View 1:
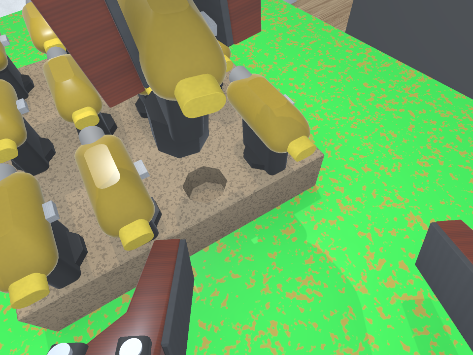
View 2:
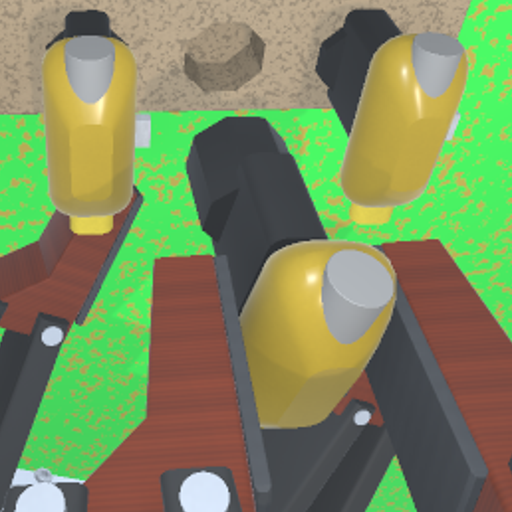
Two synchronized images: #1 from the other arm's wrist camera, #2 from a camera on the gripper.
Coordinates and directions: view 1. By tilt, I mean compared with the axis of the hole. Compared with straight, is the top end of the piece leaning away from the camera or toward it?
Toward

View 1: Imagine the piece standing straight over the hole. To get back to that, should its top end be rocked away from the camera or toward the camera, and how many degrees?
Away from the camera, 5 degrees.

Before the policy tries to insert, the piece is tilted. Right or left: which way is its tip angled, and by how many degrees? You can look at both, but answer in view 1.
Left, 5 degrees

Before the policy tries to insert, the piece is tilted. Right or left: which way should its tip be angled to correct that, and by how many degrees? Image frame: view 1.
Right, 5 degrees
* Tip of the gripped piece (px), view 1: [181, 136]
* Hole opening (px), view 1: [204, 183]
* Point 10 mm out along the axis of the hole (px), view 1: [201, 169]
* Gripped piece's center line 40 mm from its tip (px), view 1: [164, 16]
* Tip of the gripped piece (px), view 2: [233, 149]
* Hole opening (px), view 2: [224, 58]
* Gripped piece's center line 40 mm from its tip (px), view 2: [303, 359]
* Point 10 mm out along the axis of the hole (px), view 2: [233, 84]
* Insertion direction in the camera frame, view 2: [-0.08, -0.61, 0.78]
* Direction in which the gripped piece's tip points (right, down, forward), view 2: [-0.15, -0.70, 0.70]
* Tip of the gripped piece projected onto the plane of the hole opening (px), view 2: [206, 57]
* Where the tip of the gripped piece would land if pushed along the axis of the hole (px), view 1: [196, 187]

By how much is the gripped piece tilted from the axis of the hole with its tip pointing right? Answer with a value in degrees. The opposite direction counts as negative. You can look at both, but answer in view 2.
-1

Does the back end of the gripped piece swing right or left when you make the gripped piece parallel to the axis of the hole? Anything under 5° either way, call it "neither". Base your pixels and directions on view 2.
neither

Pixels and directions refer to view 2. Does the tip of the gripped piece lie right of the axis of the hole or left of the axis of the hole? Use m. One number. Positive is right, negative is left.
-0.0036

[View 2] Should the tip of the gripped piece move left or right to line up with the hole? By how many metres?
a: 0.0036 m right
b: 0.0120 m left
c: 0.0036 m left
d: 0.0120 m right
a
